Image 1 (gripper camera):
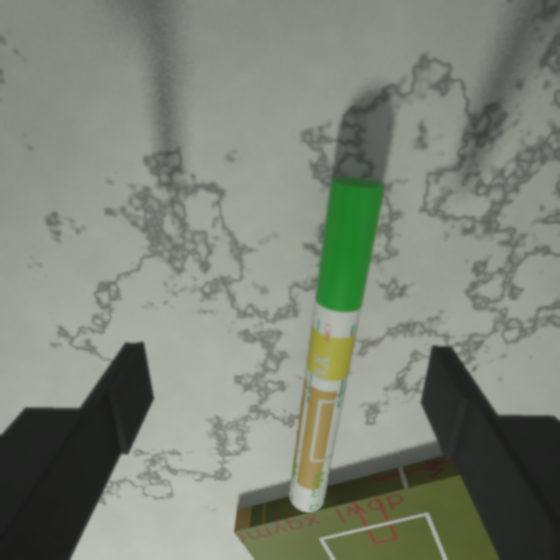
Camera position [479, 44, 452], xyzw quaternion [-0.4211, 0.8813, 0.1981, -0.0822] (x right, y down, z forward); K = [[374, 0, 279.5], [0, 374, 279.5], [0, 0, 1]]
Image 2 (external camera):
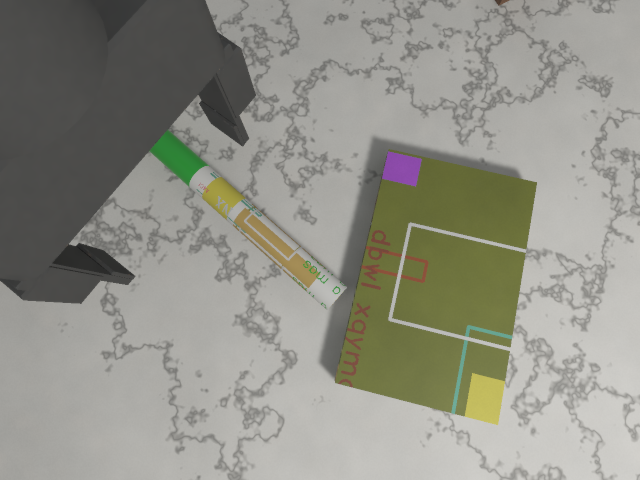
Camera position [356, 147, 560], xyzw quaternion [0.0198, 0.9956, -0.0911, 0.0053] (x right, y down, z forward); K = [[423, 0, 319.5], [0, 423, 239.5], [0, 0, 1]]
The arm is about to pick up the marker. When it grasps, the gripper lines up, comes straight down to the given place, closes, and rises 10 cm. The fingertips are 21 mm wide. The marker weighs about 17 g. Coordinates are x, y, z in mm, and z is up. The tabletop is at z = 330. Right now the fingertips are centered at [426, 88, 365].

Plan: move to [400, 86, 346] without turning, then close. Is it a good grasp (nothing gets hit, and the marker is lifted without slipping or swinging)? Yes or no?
No
